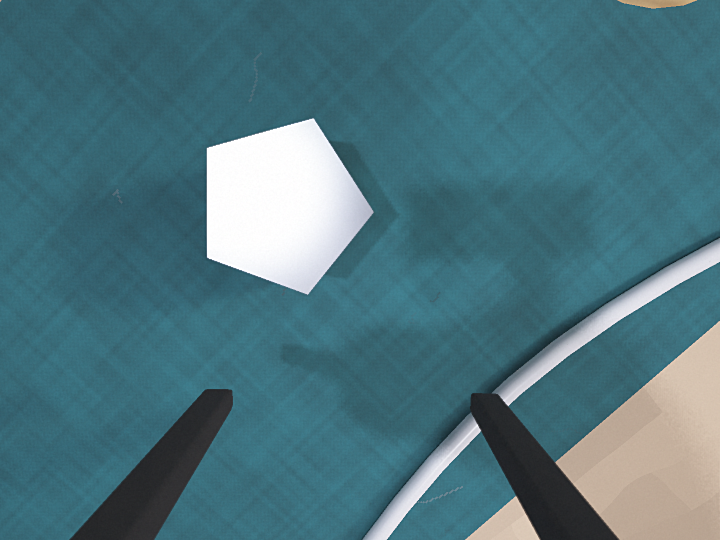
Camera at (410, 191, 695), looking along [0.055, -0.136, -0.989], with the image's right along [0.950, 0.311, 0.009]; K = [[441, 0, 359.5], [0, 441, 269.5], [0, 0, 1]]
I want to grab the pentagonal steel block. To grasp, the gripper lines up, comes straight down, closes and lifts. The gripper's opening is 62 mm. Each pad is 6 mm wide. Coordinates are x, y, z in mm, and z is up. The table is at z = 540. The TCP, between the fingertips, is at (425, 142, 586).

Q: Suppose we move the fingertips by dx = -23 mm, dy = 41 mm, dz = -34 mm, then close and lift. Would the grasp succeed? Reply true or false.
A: true

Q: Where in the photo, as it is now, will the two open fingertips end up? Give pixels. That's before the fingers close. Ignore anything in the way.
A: (226, 215) and (419, 219)

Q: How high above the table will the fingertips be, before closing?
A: 12 mm
